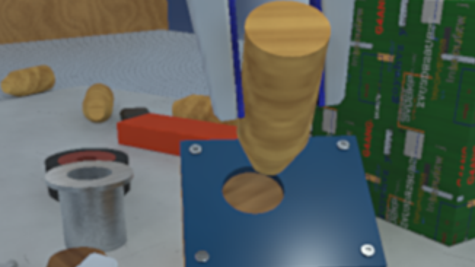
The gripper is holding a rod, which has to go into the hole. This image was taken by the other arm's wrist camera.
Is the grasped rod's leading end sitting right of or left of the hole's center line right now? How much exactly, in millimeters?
Right, 3.9 mm

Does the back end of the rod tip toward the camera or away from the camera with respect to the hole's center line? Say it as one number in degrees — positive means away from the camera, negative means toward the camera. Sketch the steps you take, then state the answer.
If it were straight, the rod would be seen about 44° from end-on
It's seen about 42° from end-on
Its back end leans 44 - 42 = 2° toward the camera, so its tip points away from the camera
Answer: -2

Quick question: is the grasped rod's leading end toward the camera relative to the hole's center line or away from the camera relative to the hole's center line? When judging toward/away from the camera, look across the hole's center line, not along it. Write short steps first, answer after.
Tip at (268,161), hole at (253,189)
Gap along the axis ≈ 19.9 mm
Pushed straight in, it lands at (262,203)
Its miss has a component of 13.1 px toward the camera
Scale that way ≈ 2.24 px/mm
Offset = 13.1 / 2.24 = 5.8 mm
Answer: Toward

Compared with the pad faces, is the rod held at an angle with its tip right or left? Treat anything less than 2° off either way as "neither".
neither
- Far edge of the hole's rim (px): (256,166)
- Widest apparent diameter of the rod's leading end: 35 px
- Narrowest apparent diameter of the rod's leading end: 26 px
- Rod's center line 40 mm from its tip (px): (283,56)
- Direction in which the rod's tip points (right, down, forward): [-0.01, 0.51, 0.86]
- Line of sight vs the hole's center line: 42°
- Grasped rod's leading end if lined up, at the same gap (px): (258,147)
